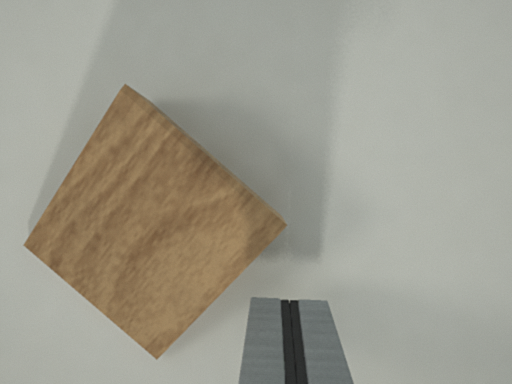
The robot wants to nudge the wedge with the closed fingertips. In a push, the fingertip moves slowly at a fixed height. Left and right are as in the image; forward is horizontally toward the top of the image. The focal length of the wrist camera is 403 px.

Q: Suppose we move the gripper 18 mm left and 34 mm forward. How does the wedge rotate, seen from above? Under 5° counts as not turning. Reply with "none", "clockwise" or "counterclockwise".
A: counterclockwise

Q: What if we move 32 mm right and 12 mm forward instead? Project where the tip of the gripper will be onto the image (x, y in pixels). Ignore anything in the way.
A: [402, 283]

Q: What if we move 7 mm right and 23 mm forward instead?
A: [312, 245]
